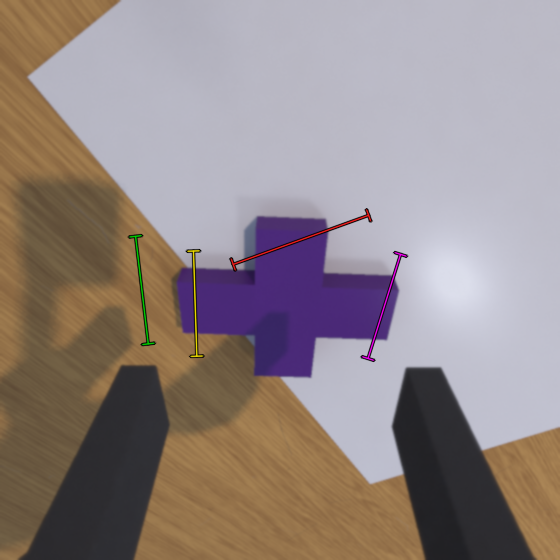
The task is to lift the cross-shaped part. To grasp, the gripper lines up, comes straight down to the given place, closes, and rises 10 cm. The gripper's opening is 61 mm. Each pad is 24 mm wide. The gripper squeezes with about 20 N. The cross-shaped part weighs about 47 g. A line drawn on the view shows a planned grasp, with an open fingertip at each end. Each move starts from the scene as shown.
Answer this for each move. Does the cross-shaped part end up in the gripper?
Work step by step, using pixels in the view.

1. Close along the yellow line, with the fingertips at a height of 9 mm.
Open fingertips: (196, 356) and (193, 251)
Way in: clear.
The fingers overlap it by 3 mm from their tips.
Width at the pads: 29 mm
Once gripped, the pads press on it head-on.
Weight: about 47 g
Center of mass: (286, 304), 40 mm horizontally from the middle of where it's gripped
The pads can hold that.
Answer: Yes.

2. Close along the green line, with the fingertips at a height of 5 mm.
Open fingertips: (148, 343) and (135, 236)
Way in: clear.
Between the pads: nothing. They close 6 mm to the side of it.
Answer: No.

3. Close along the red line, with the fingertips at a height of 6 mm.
Open fingertips: (233, 264) and (368, 215)
Way in: a finger hits the cross-shaped part at (227, 297).
Answer: No.
